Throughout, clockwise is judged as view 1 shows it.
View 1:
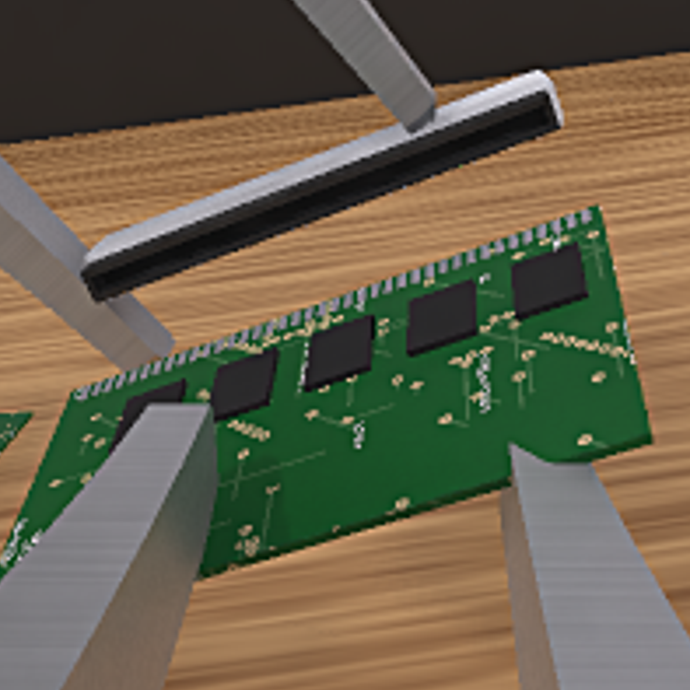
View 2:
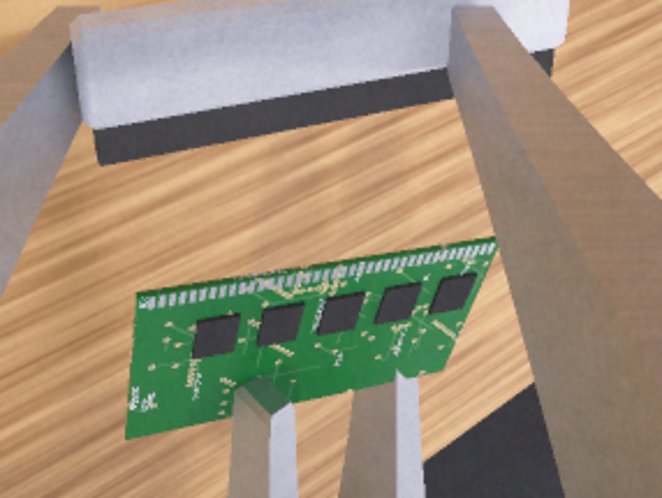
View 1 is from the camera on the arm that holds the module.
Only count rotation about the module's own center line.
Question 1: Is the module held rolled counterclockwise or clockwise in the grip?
counterclockwise
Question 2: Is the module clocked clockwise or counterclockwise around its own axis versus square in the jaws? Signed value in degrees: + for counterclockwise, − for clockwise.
+22
